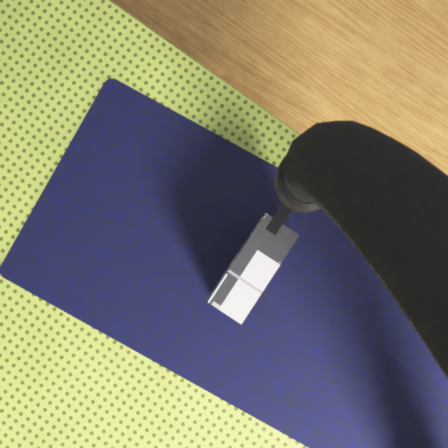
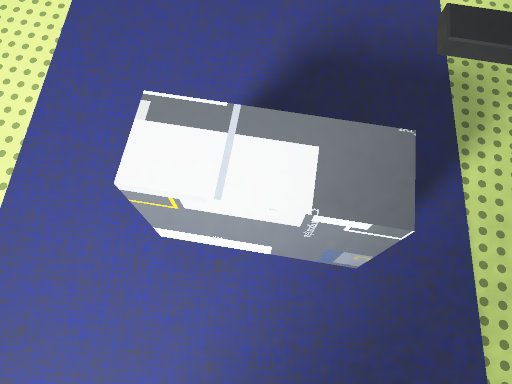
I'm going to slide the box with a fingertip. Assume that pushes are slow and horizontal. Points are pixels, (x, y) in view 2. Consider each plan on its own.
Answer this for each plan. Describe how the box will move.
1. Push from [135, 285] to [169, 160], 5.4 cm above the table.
It slides, and turns clockwise by about 25° (seen from above).
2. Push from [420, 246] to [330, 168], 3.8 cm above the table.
It slides, and turns counterclockwise by about 15° (seen from above).
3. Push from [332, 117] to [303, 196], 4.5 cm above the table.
It slides, and turns clockwise by about 20° (seen from above).
